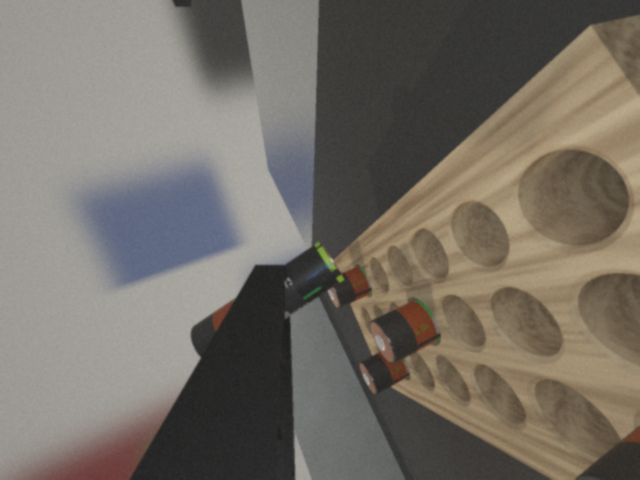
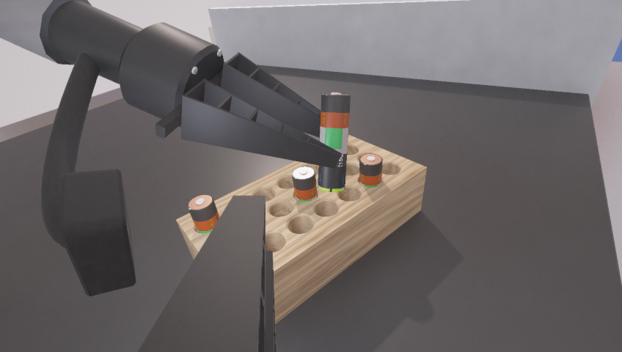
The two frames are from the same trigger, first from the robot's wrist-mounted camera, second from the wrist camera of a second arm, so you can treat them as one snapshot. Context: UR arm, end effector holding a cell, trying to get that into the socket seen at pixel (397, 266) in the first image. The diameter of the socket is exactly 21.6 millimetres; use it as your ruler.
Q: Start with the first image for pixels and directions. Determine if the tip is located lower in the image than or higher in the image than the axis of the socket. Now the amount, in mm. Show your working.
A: Tip at (332, 259), socket at (397, 266)
Gap along the axis ≈ 30.9 mm
Pushed straight in, it lands at (389, 237)
Its miss has a component of 30.3 px up in the image
Scale that way ≈ 2.04 px/mm
Offset = 30.3 / 2.04 = 14.9 mm
So: 14.9 mm higher
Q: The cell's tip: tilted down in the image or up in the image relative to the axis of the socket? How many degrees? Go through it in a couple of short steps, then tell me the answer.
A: Tip at (332, 259)
50 mm back along its center line: (242, 320)
If it were straight, that would be at (224, 302)
The difference has a component of 22.5 px down in the image
At about 2.3 px/mm, that's 22.5 / 2.3 = 9.8 mm
Its rear end leans asin(9.8 / 50) = 11° that way, so its tip points up in the image
So: 11 degrees up
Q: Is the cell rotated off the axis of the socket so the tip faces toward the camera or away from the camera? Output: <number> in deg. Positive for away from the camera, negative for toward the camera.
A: -17
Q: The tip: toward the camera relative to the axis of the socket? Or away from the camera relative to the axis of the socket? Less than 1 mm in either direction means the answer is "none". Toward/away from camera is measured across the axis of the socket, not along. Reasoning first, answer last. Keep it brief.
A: The first image: tip at (332, 259), socket at (397, 266)
The second image: tip at (331, 188), socket at (326, 207)
Let g be the gap along the axis, d the offset away from the first image's camera, and s the offset downward in the first image
s ≈ -14.8 mm
In the first image it looks 25.2 mm out along the axis: 0.9 g + 0.44 d + 0.02 s = 25.2
In the second image it looks 5.0 mm across the axis (right is positive): 0.8 d - 0.59 s = 5.0
Solving: g = 30.6 mm, d = -4.7 mm
So: toward
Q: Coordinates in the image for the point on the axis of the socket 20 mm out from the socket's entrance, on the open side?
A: (362, 281)
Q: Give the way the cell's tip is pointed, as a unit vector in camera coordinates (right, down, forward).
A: [0.83, -0.56, -0.01]
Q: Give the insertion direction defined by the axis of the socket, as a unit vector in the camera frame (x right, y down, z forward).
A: [0.90, -0.34, 0.27]
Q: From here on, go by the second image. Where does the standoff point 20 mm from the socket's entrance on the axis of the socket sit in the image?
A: (324, 188)
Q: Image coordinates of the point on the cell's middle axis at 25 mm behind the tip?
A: (332, 156)
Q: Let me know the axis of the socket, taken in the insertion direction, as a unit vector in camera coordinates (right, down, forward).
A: [0.09, 0.83, 0.56]
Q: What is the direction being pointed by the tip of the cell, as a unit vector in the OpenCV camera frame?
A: [-0.03, 0.97, 0.25]
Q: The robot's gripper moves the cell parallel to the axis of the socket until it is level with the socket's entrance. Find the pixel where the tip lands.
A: (333, 218)
